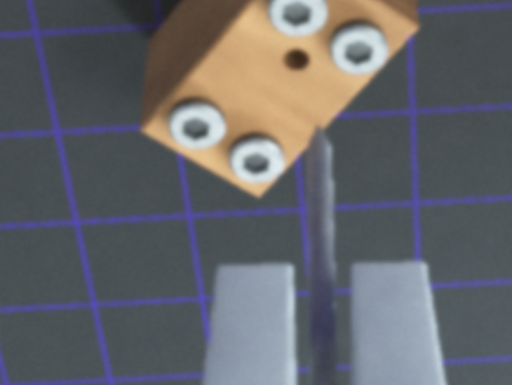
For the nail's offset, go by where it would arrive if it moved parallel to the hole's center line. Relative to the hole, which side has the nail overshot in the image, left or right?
Right

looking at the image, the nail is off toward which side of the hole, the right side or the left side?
the right side
